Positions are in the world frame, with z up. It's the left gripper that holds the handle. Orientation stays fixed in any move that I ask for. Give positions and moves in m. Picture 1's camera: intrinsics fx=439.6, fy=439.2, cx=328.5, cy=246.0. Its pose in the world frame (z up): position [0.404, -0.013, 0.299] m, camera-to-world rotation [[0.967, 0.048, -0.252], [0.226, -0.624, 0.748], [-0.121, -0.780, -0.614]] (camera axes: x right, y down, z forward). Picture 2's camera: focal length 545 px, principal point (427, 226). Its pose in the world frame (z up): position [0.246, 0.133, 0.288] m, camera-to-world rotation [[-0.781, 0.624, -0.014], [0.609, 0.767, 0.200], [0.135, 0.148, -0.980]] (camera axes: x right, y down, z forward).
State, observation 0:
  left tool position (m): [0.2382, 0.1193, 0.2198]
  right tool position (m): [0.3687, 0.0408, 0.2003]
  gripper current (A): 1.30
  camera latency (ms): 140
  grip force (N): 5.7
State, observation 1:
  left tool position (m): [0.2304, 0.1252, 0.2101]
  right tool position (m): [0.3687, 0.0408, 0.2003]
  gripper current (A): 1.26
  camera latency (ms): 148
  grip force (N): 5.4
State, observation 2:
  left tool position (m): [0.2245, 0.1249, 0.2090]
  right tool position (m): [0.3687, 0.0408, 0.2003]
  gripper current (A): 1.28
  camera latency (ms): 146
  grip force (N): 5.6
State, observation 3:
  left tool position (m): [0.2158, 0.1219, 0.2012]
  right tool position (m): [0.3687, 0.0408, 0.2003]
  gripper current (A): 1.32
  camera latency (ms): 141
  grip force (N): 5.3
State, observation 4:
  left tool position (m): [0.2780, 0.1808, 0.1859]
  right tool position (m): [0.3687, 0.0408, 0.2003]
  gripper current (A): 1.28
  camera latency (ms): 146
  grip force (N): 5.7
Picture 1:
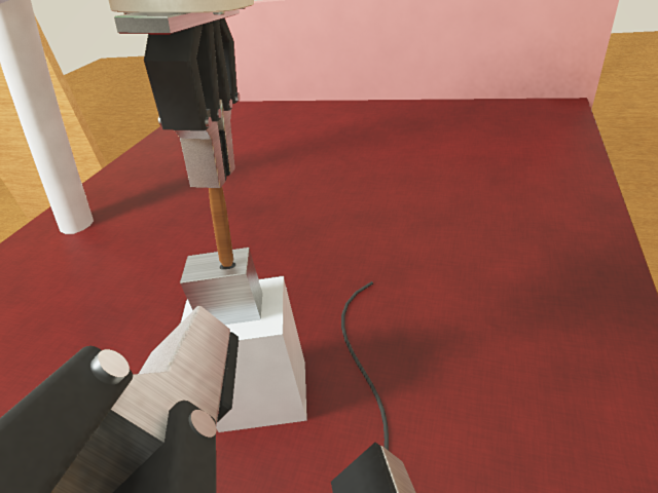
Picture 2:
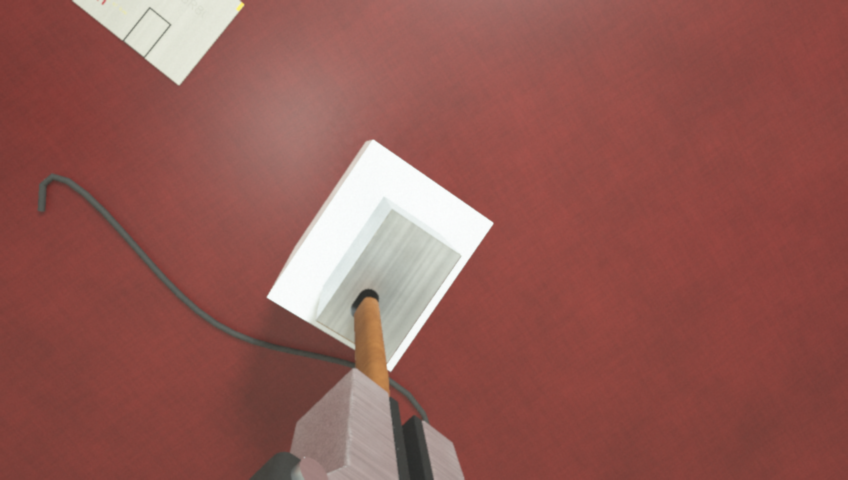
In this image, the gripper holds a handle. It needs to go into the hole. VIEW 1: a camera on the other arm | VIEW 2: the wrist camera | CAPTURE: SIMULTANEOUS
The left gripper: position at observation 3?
[0.2158, 0.1219, 0.2012]
